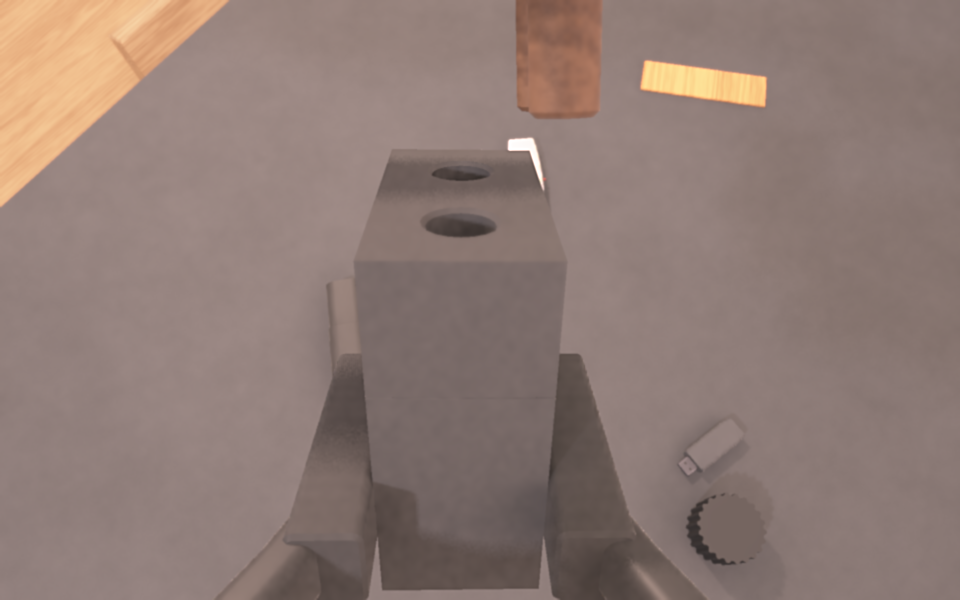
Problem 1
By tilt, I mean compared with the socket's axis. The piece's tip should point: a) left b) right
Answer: a
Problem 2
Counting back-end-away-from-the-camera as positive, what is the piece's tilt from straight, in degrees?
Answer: 10 degrees
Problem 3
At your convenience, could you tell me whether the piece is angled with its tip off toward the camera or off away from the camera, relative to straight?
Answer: Toward
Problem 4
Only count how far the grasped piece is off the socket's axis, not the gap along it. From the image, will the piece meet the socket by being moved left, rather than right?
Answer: Yes
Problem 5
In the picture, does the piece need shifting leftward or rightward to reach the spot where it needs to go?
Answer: It needs shifting leftward.
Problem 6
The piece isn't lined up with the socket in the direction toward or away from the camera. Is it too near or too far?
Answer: Too near
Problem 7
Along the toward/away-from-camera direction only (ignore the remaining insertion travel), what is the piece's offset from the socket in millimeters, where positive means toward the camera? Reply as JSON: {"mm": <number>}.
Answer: {"mm": 2}
